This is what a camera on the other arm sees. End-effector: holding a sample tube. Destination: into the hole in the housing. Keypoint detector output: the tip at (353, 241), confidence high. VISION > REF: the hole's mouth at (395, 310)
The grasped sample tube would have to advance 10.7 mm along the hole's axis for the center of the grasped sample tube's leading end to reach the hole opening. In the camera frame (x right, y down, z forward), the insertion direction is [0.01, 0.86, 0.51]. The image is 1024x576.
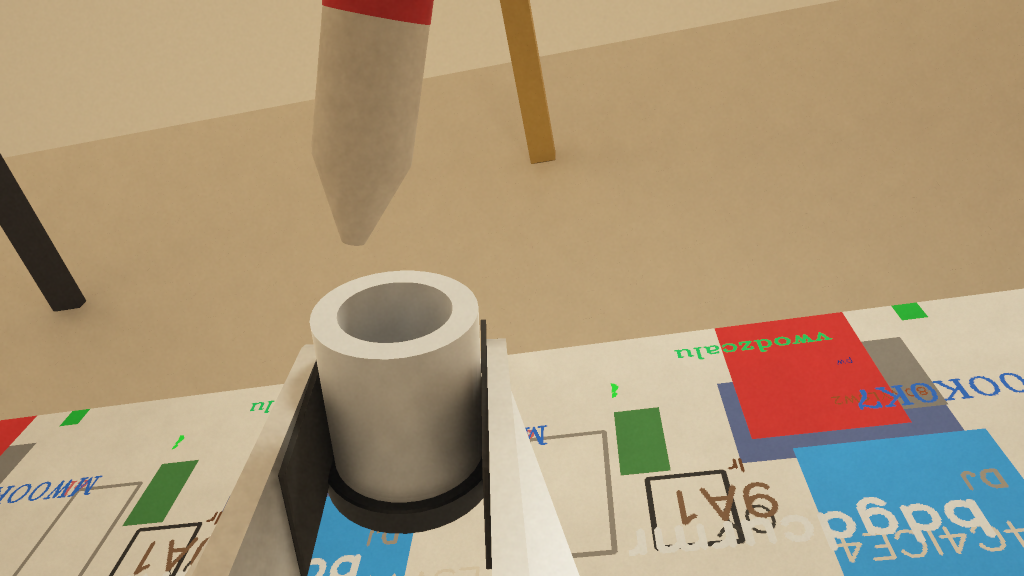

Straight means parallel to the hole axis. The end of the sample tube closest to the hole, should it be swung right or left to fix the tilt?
It should be swung right.

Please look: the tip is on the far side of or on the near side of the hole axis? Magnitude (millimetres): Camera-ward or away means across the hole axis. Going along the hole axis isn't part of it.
Near side, 3 mm

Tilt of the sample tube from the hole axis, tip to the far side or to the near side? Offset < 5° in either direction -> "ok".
Near side

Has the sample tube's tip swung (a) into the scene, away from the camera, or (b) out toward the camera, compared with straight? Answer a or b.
b

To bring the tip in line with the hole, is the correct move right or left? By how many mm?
Right, 3 mm

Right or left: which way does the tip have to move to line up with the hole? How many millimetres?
Right, 3 mm
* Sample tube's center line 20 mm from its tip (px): (375, 32)
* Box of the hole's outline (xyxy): [336, 282, 452, 343]
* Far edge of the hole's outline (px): (390, 282)
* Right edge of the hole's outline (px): (451, 303)
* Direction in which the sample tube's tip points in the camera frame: [-0.18, 0.91, 0.36]
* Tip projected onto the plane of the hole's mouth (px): (365, 330)
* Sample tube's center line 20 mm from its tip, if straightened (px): (324, 32)
